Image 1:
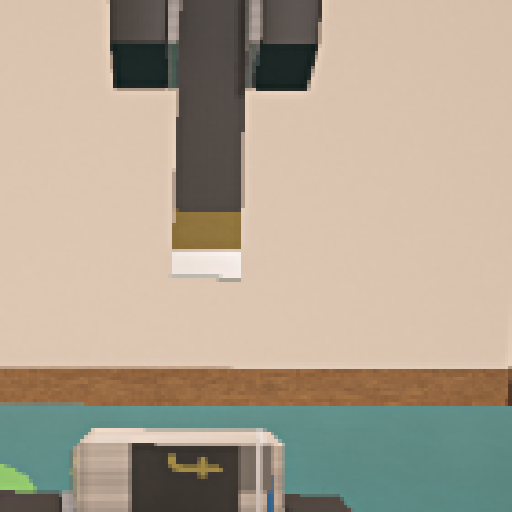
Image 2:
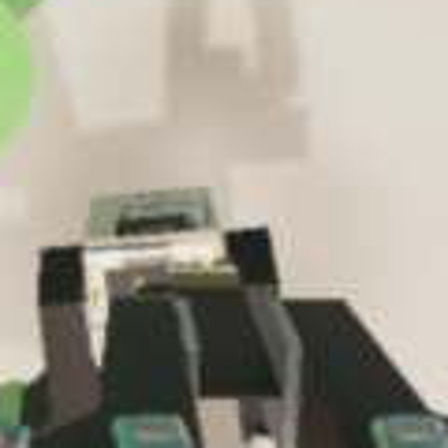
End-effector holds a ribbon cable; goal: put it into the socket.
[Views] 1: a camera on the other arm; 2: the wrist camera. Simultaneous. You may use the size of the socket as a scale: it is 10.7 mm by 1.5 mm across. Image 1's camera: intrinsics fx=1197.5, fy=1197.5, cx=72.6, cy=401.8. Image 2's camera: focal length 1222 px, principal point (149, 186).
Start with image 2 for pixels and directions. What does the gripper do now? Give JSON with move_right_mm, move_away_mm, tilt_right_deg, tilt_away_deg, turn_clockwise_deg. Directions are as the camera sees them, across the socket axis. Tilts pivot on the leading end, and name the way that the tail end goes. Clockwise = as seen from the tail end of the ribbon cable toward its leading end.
{"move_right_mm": -6.0, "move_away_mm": 14.3, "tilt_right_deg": -2, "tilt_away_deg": 6, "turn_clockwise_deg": -7}
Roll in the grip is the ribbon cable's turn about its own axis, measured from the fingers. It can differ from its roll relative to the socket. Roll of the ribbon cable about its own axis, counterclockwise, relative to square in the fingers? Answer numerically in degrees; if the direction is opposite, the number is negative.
0.0
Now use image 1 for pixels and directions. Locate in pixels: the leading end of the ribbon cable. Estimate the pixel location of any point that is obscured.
(205, 277)
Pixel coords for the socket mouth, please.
(178, 437)
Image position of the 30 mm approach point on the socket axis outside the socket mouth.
(179, 215)
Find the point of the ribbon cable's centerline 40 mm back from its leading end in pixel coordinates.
(212, 26)
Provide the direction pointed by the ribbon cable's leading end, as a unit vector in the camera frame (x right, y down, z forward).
[-0.05, 0.98, -0.19]
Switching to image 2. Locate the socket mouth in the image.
(166, 288)
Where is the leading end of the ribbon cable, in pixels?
(201, 267)
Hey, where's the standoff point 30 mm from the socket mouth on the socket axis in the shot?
(173, 372)
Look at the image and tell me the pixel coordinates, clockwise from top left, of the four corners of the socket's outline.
(136, 287), (196, 281), (197, 289), (137, 295)
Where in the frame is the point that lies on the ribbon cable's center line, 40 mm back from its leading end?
(232, 371)
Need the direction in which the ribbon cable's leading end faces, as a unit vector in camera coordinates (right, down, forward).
[-0.05, -0.25, 0.97]
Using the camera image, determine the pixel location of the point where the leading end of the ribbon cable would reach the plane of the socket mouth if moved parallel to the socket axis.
(192, 209)
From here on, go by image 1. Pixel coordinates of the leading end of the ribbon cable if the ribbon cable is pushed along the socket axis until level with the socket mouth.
(205, 443)
